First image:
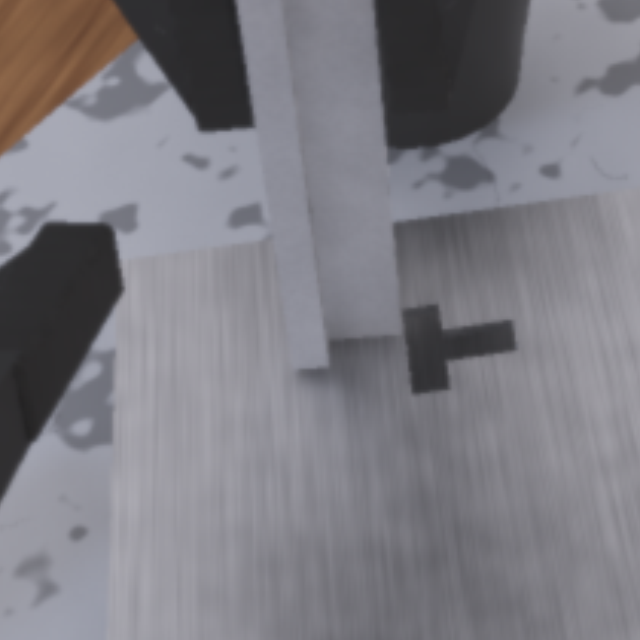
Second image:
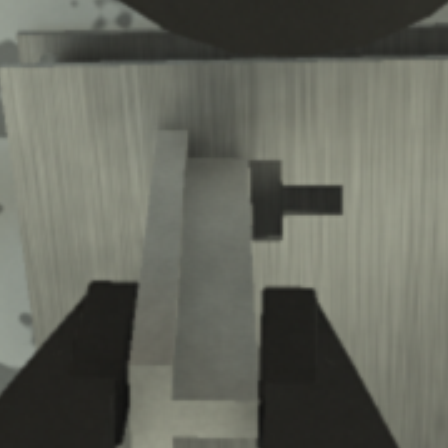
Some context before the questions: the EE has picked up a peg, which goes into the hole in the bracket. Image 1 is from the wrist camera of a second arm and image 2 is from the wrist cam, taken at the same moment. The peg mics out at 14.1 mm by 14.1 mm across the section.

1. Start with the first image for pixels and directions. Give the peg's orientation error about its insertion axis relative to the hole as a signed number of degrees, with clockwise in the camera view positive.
3°

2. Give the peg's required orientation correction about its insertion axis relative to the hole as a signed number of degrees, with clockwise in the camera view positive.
-3°

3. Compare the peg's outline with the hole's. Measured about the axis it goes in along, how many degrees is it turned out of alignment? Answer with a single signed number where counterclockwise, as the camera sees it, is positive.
-3 degrees

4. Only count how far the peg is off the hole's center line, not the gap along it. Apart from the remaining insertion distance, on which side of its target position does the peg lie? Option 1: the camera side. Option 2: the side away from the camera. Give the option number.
2

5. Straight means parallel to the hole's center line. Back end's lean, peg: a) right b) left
a

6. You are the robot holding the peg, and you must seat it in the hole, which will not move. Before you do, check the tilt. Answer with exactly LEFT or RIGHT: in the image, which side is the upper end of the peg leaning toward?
RIGHT

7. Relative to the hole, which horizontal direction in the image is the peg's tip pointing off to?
Left

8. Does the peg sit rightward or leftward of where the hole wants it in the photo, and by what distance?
Leftward, 15 mm

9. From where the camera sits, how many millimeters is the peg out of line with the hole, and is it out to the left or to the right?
15 mm, to the left

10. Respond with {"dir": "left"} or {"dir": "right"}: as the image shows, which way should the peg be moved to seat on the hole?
{"dir": "right"}
